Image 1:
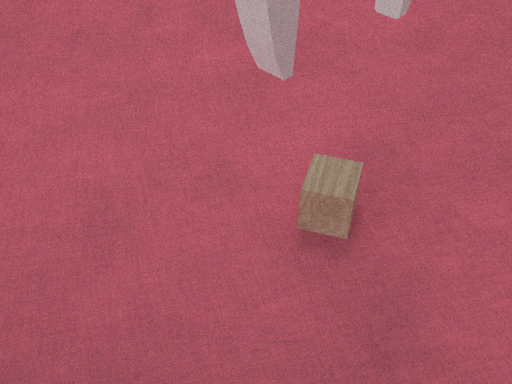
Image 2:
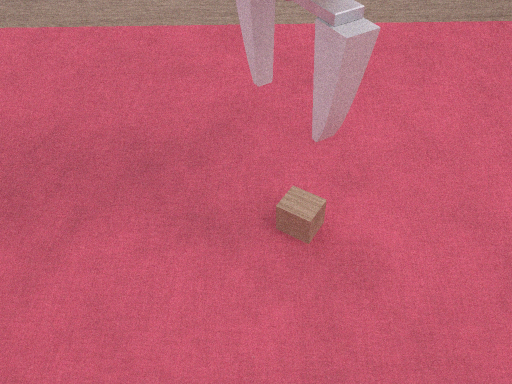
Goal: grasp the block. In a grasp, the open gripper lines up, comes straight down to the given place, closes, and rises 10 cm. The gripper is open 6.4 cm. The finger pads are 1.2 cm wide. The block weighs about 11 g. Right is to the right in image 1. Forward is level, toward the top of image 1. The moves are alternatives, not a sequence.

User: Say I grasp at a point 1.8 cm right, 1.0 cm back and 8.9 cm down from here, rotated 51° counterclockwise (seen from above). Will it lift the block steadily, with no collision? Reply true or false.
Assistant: false

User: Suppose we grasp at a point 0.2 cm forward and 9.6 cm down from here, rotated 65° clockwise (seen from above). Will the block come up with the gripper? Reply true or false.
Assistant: true

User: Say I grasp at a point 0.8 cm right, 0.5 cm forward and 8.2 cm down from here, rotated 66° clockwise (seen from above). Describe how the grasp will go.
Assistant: It's held firmly, and lifts cleanly.

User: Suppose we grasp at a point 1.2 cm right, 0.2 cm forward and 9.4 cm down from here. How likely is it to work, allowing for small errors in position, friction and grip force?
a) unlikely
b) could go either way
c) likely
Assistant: b

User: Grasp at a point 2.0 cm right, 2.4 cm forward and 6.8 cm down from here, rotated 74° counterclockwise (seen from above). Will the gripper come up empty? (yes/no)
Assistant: yes

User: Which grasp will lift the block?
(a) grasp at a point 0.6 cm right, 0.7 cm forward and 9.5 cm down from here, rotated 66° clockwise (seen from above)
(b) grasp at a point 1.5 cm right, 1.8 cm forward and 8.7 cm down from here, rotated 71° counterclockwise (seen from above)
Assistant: (a)

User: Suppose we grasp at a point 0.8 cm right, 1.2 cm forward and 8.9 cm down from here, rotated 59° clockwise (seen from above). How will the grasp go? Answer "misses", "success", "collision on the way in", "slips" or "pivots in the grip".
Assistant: success

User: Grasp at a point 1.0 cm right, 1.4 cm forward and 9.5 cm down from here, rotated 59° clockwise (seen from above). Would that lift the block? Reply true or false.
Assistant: true

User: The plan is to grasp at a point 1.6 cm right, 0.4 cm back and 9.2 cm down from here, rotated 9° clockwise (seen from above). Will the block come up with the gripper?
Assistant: No

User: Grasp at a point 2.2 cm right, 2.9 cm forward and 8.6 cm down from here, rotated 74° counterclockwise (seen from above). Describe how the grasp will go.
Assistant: A finger catches its edge, and pushes it aside.
